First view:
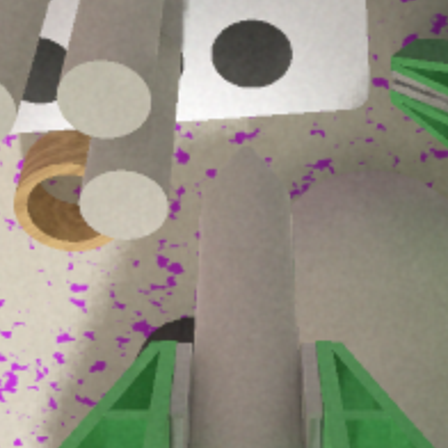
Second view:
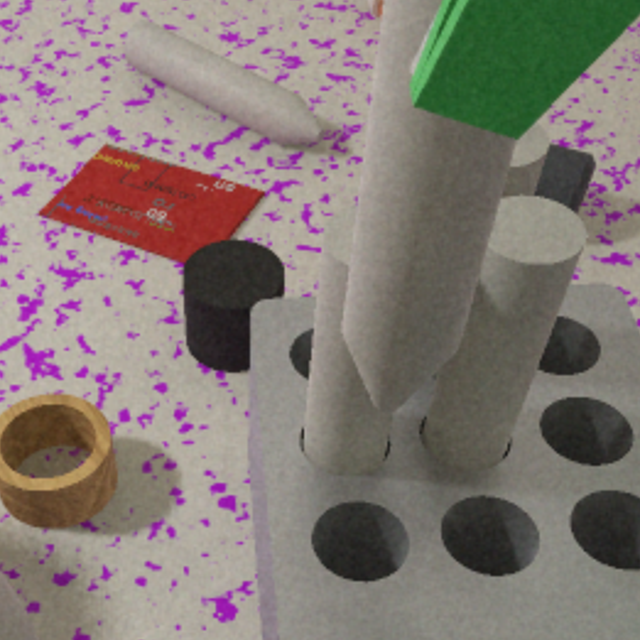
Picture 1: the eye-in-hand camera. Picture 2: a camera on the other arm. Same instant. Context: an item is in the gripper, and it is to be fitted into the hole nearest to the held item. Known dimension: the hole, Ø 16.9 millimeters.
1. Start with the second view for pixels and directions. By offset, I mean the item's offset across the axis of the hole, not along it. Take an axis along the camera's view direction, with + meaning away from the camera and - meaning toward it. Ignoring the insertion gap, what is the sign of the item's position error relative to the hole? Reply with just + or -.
+
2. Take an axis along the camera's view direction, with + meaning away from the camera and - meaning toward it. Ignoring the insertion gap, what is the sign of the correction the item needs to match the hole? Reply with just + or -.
-
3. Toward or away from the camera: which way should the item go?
Toward the camera
